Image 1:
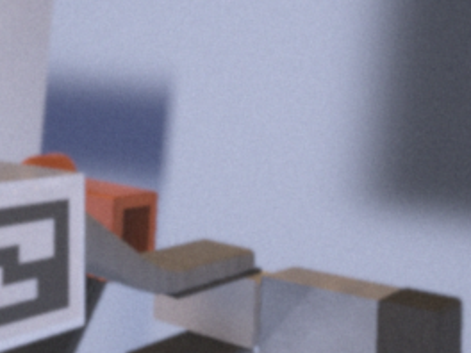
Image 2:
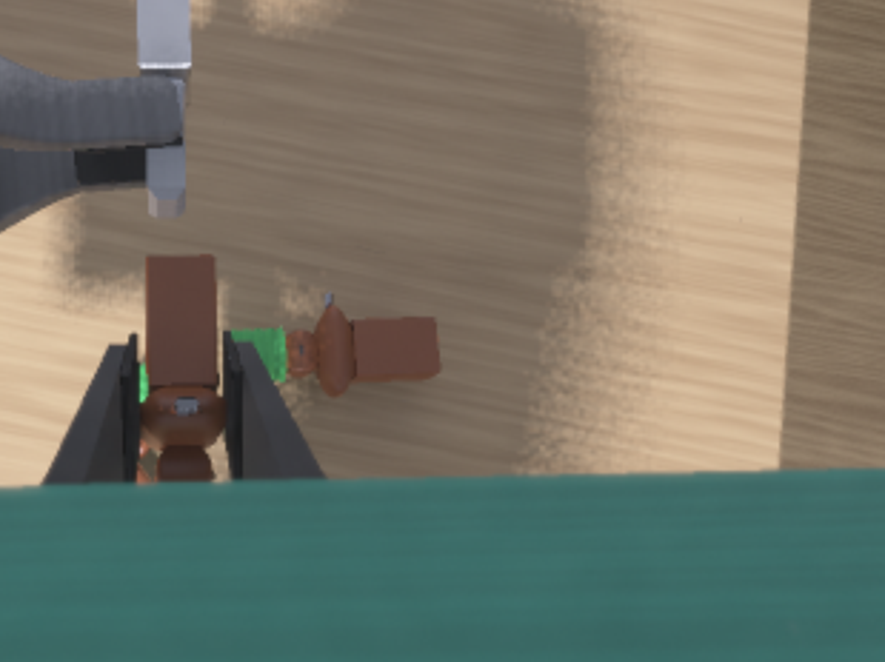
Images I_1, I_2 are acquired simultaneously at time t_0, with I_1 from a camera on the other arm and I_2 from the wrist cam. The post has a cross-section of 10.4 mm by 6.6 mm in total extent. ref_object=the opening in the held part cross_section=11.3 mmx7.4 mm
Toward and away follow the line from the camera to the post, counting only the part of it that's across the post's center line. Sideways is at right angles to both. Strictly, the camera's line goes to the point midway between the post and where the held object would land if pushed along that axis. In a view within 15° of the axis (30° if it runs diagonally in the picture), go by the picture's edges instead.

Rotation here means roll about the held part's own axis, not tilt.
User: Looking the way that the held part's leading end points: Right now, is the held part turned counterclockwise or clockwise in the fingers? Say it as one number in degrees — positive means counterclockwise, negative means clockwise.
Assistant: -3
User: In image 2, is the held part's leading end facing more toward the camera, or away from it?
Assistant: Away
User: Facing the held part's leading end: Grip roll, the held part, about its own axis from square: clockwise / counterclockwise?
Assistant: Counterclockwise
